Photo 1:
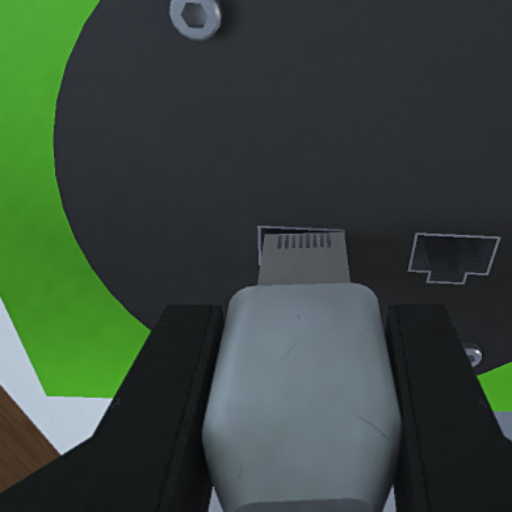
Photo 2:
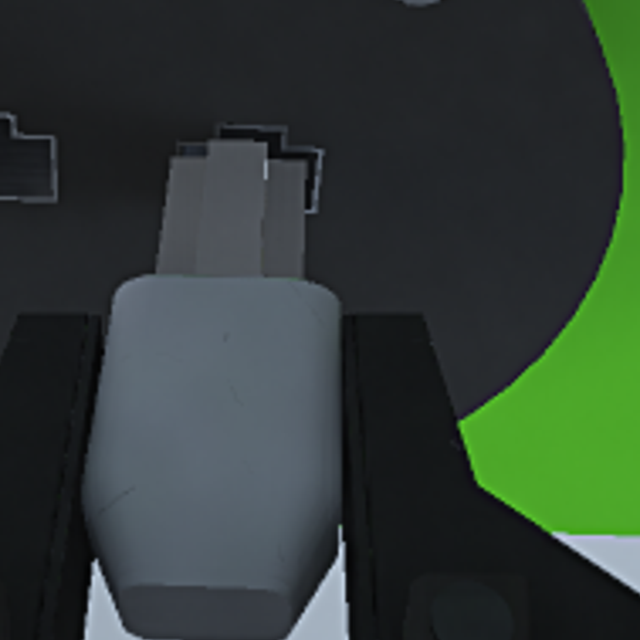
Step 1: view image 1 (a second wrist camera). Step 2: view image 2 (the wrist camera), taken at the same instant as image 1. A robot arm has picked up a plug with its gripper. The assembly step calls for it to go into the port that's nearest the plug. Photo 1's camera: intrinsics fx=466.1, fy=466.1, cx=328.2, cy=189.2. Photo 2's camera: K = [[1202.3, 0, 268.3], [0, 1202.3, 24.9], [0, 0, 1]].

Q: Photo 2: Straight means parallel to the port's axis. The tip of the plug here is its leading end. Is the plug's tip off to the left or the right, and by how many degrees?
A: The right, 2°
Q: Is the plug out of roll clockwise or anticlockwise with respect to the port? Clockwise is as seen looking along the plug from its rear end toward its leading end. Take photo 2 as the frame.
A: anticlockwise
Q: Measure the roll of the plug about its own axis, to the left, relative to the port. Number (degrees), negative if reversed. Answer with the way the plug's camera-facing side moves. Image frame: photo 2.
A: +3
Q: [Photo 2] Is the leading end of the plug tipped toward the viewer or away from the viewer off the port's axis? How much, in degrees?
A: 5 degrees toward
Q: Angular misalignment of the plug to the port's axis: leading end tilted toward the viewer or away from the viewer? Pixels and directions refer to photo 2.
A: toward
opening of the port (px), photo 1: [300, 247]
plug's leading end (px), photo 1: [305, 250]
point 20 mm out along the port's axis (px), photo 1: [292, 361]
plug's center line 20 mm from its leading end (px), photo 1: [304, 355]
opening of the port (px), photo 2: [247, 178]
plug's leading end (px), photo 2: [239, 182]
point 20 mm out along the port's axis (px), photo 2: [243, 358]
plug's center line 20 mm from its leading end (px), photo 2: [224, 379]
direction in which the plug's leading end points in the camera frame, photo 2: [0.04, -0.64, 0.76]
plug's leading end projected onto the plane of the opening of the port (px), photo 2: [239, 177]
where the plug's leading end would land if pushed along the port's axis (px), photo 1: [305, 247]
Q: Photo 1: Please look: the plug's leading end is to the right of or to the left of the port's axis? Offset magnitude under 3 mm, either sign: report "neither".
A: neither
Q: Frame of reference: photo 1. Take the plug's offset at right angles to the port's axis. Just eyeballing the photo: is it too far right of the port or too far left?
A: It's too far right.
